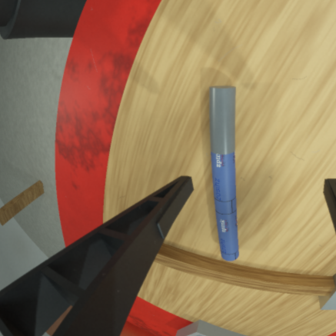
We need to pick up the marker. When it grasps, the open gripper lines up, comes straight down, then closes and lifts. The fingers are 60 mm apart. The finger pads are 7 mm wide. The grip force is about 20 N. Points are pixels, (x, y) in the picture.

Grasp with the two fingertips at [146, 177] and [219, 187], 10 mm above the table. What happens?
A finger hits the marker on the way in.
